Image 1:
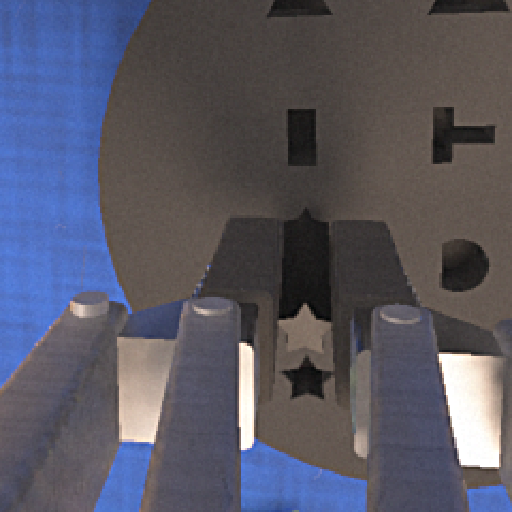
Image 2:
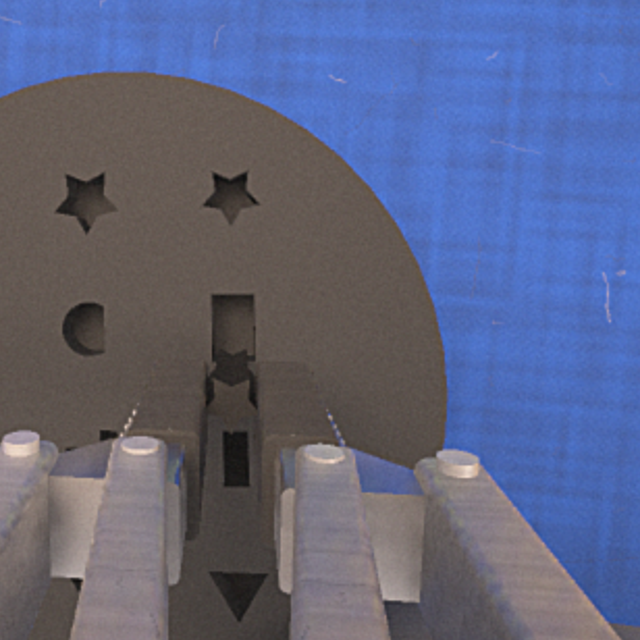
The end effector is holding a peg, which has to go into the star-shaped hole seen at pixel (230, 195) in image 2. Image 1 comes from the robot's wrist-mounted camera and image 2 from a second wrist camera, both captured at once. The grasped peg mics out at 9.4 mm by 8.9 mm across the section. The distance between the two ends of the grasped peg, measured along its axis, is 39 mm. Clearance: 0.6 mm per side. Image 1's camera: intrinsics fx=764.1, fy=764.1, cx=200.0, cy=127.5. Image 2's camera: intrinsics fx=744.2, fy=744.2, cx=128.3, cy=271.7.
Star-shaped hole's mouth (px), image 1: [307, 380]
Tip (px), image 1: [305, 228]
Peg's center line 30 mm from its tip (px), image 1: [305, 302]
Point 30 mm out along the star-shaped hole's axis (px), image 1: [307, 478]
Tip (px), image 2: [232, 367]
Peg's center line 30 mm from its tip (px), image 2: [231, 393]
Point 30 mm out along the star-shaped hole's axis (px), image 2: [229, 181]
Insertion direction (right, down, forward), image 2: [0.14, -0.02, 0.99]
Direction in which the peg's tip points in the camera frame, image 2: [0.14, -0.02, 0.99]
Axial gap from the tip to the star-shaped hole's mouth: 0 mm
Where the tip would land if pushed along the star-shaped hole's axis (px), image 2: [232, 367]
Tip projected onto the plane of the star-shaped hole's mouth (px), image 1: [305, 228]

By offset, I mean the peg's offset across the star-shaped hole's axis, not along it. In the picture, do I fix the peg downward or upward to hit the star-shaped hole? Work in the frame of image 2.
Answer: Fix it upward in the picture.

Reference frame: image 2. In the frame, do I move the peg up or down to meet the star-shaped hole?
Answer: up

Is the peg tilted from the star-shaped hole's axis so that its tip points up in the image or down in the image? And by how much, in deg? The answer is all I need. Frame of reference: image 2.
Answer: 0°

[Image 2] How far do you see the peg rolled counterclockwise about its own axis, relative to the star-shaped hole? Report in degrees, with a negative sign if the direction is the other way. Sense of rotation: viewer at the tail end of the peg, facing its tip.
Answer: -2
